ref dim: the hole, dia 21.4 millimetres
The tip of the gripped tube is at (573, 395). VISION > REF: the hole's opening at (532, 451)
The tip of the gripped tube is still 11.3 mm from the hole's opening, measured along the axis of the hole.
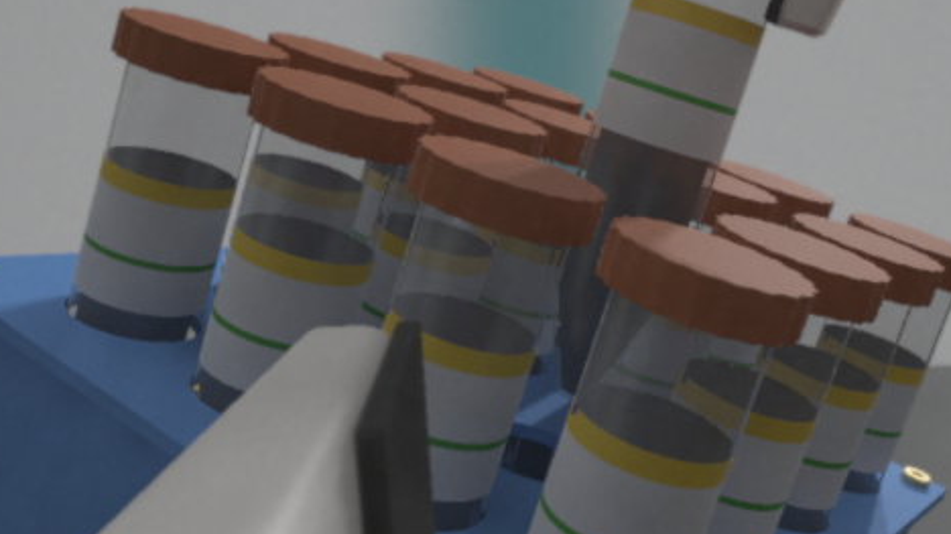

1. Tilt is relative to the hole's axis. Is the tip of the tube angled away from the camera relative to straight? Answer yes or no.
no
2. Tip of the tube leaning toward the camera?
Yes
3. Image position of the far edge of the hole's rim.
(540, 428)
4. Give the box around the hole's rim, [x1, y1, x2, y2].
[468, 420, 594, 484]
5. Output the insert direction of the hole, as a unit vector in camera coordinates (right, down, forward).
[-0.31, 0.93, 0.19]
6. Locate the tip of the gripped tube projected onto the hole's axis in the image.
(553, 388)
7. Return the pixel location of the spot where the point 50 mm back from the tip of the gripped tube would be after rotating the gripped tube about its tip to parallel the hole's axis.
(674, 97)
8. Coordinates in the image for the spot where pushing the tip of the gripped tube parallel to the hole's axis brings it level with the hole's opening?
(551, 459)
